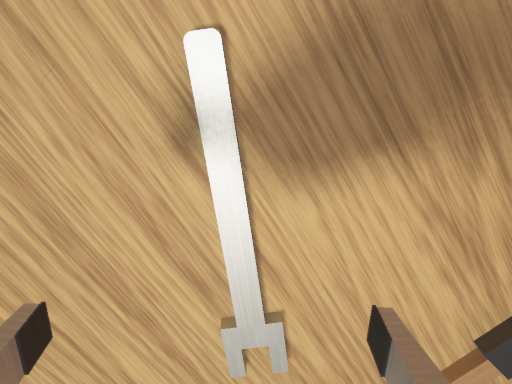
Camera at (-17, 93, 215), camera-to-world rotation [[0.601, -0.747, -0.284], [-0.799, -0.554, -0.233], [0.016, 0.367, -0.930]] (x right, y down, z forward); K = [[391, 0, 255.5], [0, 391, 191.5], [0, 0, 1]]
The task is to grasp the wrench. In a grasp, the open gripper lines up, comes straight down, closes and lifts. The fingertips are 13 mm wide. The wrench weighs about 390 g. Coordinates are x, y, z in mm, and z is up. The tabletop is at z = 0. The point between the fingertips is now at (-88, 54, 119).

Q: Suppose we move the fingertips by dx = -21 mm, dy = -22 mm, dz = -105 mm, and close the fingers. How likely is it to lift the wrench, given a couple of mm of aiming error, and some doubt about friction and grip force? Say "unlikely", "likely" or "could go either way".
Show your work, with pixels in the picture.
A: Open fingertips: (154, 240) and (320, 242)
Their height above the table: 14 mm
Way in: clear.
Between the pads: nothing. They close 4 mm short of it.
Answer: unlikely

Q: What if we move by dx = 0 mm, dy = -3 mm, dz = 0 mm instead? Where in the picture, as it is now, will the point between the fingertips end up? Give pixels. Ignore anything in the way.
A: (219, 325)

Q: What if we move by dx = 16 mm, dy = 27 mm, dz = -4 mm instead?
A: (167, 228)

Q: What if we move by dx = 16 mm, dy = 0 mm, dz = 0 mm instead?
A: (243, 283)
